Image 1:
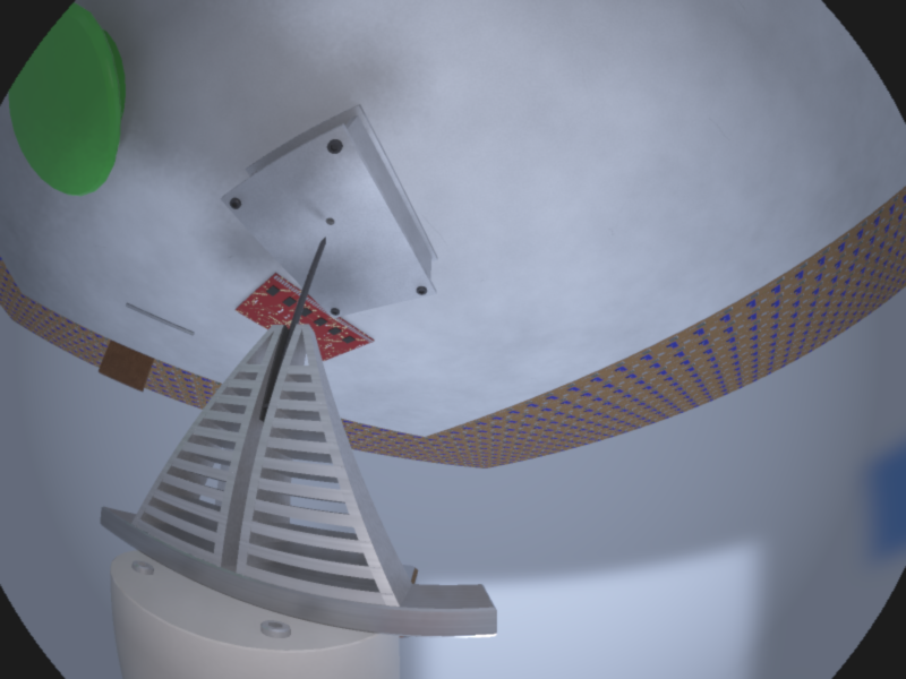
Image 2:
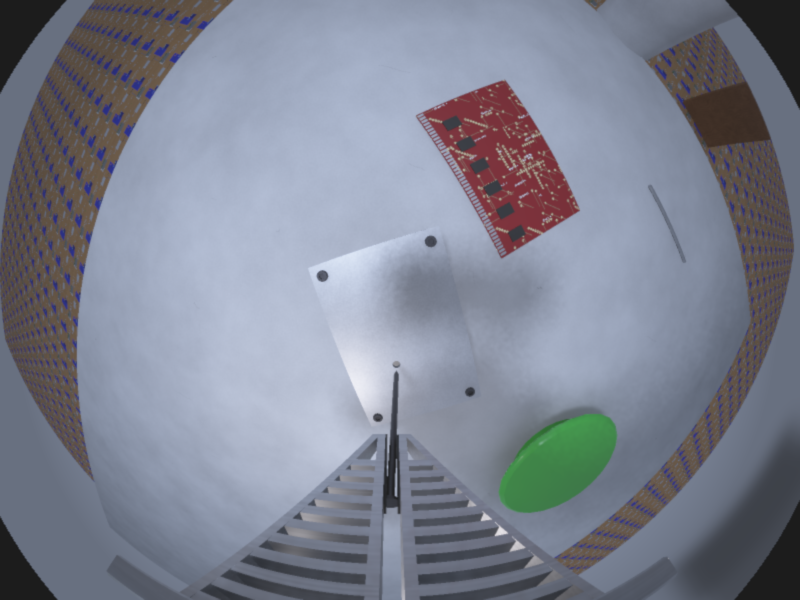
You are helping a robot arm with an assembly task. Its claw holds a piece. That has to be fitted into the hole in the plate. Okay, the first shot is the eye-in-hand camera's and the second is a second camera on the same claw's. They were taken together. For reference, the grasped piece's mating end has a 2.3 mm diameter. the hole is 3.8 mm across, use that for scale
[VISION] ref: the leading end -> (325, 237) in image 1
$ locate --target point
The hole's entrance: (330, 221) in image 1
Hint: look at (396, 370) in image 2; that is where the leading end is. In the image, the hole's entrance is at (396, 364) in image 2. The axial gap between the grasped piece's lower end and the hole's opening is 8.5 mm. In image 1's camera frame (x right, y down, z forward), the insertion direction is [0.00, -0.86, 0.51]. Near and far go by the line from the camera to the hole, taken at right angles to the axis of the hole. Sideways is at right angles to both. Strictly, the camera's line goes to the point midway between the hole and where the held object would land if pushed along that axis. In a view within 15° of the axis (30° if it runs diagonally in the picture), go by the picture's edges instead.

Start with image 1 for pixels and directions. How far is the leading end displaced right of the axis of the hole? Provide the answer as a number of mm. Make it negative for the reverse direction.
0.6

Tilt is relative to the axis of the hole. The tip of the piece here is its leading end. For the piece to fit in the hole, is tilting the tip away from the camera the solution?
No

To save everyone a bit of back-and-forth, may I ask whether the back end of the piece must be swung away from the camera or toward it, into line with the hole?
Away
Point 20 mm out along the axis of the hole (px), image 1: (316, 256)
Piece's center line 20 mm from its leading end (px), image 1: (311, 272)
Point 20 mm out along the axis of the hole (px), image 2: (396, 385)
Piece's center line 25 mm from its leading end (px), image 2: (394, 404)
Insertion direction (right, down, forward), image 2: [-0.01, -0.24, 0.97]
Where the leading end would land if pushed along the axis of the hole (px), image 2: (396, 362)
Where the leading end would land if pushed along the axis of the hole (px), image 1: (331, 223)

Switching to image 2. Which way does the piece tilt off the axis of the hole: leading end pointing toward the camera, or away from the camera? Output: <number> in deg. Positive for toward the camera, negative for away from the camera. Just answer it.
3.4

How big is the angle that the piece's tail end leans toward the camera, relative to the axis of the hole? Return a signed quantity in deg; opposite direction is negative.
-3.4
